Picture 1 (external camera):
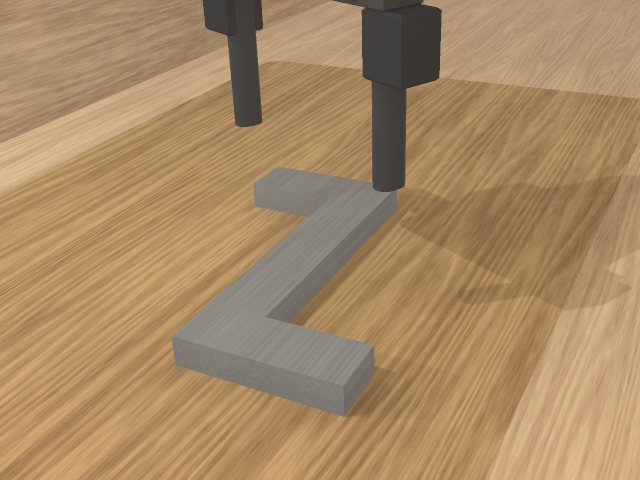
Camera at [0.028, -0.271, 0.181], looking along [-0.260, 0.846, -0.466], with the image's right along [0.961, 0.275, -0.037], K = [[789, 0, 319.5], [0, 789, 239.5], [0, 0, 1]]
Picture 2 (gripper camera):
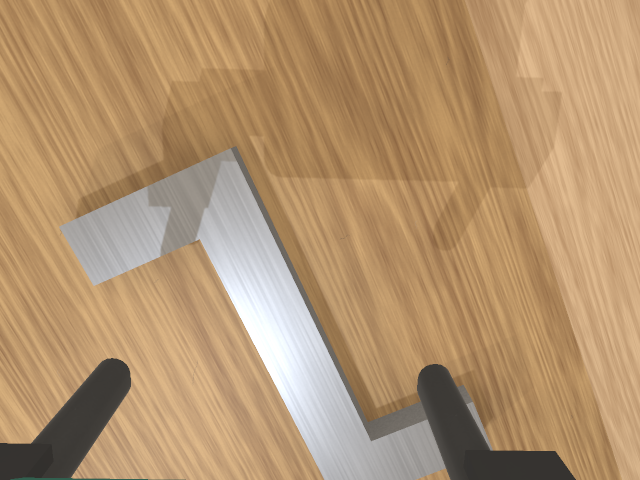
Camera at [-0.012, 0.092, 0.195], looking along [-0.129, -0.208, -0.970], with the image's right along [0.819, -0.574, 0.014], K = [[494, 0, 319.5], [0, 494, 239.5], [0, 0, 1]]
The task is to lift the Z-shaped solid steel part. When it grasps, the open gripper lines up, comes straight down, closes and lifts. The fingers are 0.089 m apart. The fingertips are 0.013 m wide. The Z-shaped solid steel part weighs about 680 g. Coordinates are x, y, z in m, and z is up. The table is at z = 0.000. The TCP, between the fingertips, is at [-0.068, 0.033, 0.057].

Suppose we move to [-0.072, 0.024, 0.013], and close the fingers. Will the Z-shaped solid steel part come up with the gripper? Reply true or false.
false

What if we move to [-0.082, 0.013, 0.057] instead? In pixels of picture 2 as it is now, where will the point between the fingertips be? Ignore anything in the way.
[275, 449]

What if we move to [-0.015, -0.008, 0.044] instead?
[474, 368]

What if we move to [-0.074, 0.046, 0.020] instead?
[250, 313]

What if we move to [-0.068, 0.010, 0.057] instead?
[317, 433]

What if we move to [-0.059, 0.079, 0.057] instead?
[205, 248]

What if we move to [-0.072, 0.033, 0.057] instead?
[263, 387]

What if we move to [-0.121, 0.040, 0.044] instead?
[142, 426]
